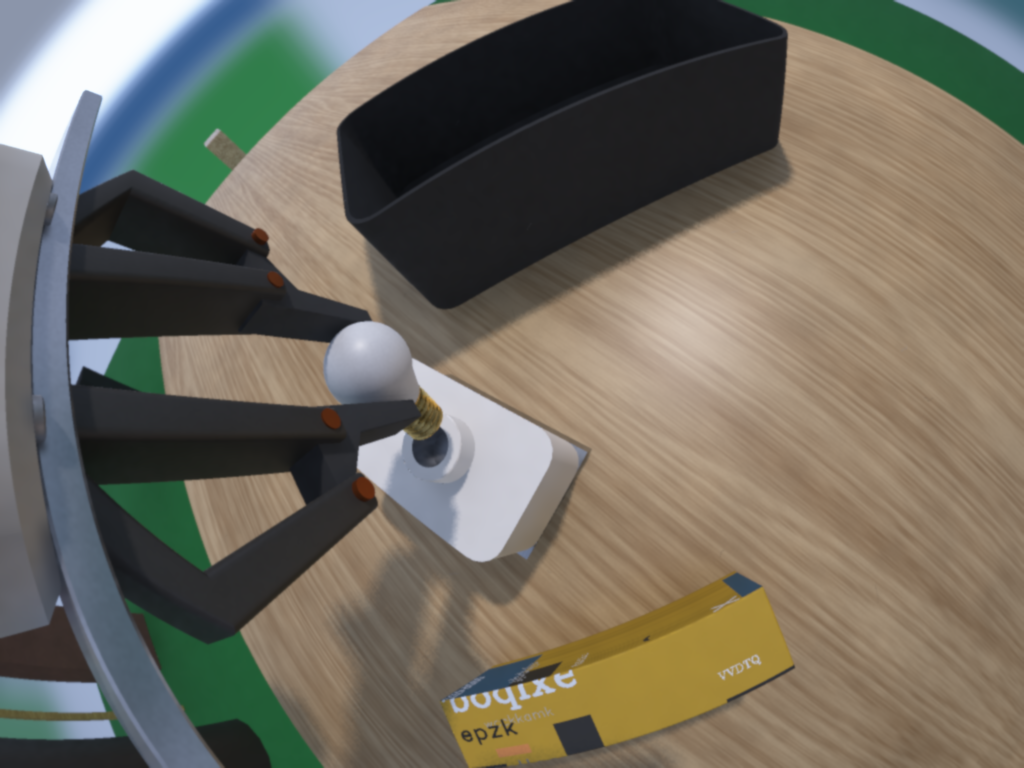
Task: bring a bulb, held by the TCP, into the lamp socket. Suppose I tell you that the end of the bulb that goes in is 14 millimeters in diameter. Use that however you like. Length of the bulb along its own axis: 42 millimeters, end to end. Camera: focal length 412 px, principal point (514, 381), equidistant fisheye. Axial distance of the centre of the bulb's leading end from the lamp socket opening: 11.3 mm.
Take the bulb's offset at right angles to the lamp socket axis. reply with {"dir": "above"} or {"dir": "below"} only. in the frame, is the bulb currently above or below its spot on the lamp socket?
{"dir": "above"}
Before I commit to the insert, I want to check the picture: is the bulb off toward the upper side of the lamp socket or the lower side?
It's off toward the upper side in the picture.
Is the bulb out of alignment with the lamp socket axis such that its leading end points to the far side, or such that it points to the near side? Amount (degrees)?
near side, 9°
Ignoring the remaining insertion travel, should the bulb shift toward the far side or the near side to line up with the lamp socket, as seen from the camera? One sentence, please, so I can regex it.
It should shift toward the far side.
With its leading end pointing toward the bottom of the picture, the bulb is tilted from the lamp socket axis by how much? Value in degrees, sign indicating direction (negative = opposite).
19
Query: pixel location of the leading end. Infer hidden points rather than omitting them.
(426, 422)
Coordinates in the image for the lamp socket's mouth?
(429, 445)
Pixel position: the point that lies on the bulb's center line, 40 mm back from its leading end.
(344, 344)
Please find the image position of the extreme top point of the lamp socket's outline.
(435, 424)
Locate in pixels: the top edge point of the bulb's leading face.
(436, 405)
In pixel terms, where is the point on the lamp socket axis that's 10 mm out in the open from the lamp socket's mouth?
(413, 441)
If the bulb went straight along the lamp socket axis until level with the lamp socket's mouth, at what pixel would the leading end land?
(444, 428)
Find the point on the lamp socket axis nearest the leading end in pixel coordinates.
(410, 440)
